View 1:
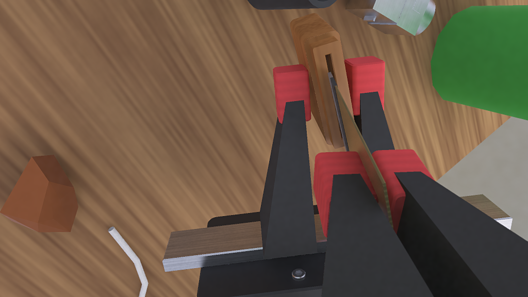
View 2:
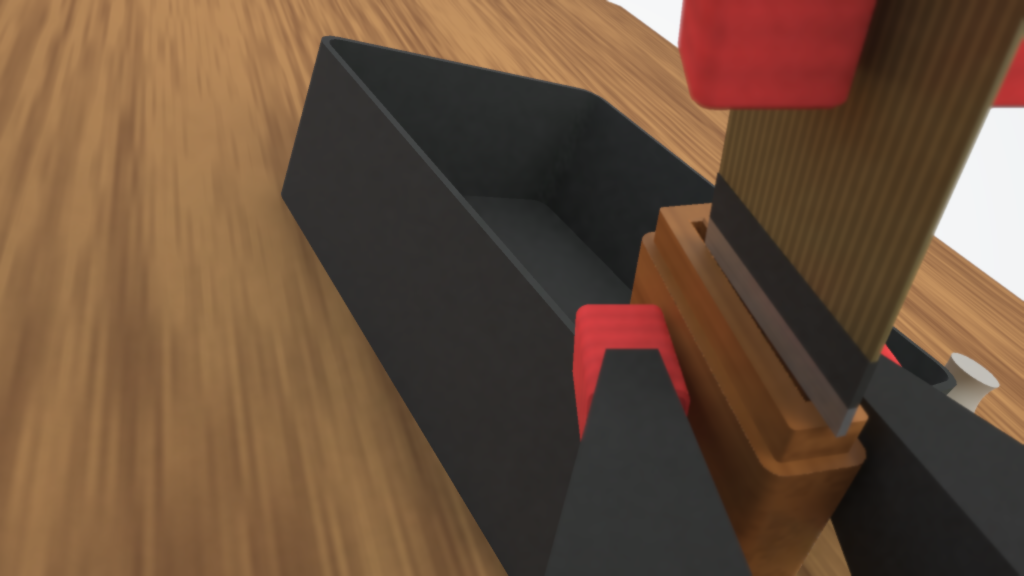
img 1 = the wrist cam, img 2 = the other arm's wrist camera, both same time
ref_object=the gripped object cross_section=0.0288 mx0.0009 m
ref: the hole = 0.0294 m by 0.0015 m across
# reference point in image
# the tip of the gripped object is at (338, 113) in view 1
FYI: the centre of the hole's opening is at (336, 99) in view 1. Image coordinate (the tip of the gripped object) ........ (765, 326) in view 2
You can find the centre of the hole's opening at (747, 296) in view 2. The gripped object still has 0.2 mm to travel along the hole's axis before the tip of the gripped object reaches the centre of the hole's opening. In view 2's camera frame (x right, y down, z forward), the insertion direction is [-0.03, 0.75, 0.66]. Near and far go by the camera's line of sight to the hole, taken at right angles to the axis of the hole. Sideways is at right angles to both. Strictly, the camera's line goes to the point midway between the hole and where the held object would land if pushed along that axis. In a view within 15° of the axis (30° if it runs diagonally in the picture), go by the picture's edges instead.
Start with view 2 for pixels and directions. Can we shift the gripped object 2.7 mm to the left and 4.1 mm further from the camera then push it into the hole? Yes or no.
No. Swing the gripped object's rear end 3.2° to the right and 2.8° further from the camera, pivoting on its leading end. Then make that move, and guide it straight in.
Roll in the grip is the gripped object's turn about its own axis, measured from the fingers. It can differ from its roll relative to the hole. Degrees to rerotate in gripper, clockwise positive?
+16.2°
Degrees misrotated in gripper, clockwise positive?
-16.2°
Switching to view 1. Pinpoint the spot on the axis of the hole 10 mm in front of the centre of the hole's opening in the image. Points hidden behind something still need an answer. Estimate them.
(346, 113)
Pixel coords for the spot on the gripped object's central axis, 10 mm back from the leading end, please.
(345, 129)
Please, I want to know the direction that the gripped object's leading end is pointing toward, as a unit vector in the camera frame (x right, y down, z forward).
[-0.03, -0.54, 0.84]
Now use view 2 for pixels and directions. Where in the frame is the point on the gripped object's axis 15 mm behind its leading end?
(797, 209)
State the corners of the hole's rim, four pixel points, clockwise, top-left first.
(691, 219), (702, 218), (821, 397), (806, 399)
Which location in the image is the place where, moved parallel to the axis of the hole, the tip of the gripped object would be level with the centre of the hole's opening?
(764, 327)
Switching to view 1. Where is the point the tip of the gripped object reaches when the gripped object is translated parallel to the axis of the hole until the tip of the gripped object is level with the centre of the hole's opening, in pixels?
(338, 113)
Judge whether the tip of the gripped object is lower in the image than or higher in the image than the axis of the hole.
lower
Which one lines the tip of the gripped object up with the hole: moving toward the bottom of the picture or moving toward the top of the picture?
up
